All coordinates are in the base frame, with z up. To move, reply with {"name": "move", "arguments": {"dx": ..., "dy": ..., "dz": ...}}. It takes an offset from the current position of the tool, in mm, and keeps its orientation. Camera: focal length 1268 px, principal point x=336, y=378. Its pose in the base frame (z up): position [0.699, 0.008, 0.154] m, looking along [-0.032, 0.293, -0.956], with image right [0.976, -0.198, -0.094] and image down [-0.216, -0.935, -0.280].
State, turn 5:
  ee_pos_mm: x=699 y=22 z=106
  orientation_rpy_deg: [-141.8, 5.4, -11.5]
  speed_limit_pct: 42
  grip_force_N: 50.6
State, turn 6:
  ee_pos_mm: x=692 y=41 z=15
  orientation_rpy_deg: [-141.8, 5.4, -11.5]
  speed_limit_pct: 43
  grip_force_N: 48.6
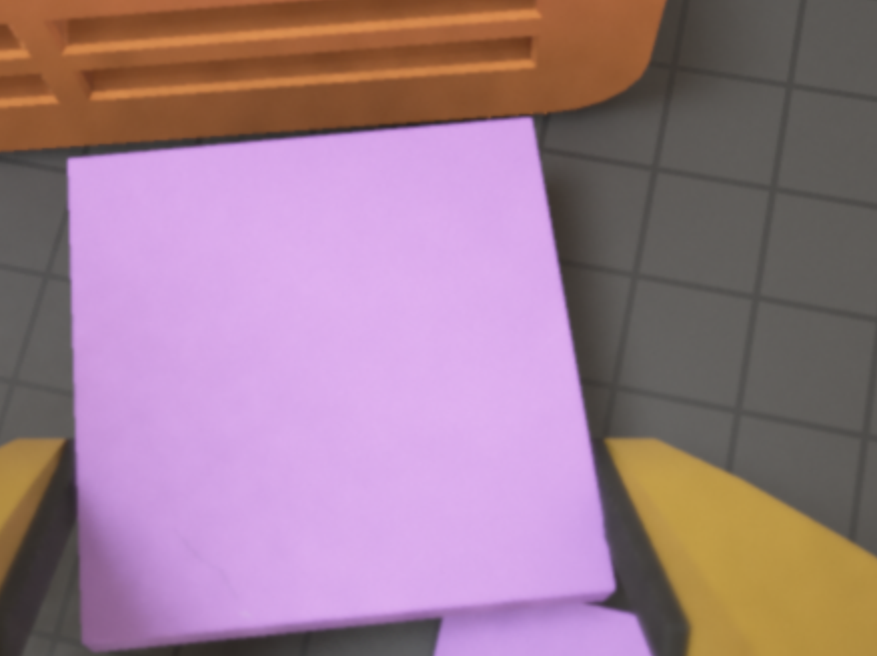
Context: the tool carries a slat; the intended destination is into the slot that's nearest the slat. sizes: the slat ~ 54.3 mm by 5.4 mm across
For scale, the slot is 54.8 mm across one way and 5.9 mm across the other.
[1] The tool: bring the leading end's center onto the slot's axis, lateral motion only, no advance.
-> {"name": "move", "arguments": {"dx": 1, "dy": 0, "dz": -1}}
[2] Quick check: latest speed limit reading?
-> 43%
